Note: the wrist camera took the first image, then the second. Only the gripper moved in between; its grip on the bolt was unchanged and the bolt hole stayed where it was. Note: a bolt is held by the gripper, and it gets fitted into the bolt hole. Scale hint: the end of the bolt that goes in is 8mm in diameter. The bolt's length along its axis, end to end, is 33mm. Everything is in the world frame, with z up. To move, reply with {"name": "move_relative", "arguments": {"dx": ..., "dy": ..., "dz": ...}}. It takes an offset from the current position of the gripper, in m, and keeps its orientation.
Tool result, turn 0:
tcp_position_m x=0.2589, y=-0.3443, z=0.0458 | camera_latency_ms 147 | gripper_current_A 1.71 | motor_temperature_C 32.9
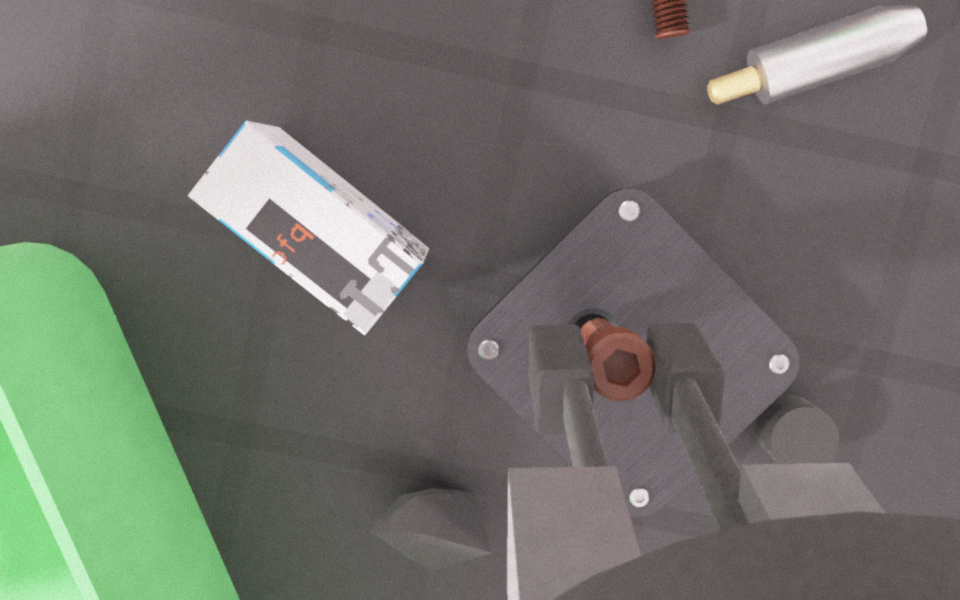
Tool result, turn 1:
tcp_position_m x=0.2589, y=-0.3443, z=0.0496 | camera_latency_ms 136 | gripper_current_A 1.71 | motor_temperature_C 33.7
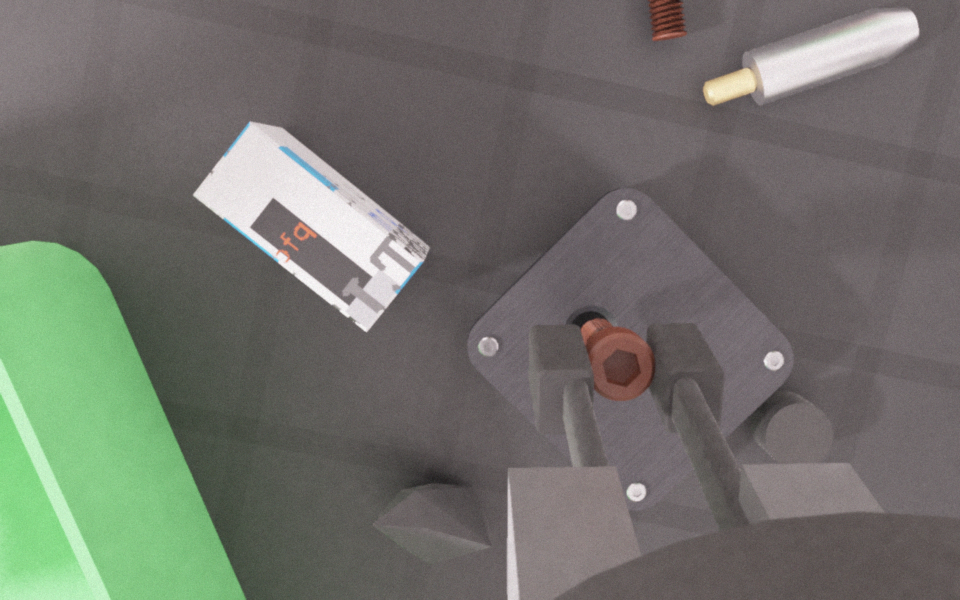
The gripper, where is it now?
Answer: x=0.2589, y=-0.3443, z=0.0496
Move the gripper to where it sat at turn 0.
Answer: {"name": "move_relative", "arguments": {"dx": 0.0000, "dy": 0.0000, "dz": -0.0038}}
